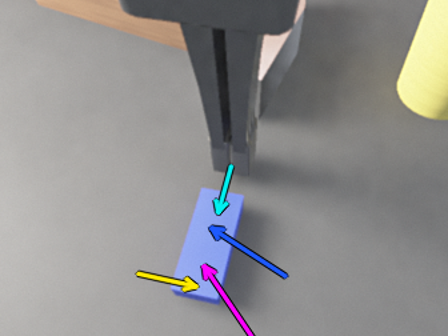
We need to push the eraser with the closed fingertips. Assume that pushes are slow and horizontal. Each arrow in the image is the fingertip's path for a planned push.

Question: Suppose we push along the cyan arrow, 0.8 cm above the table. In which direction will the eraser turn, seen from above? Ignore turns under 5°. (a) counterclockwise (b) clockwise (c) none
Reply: c
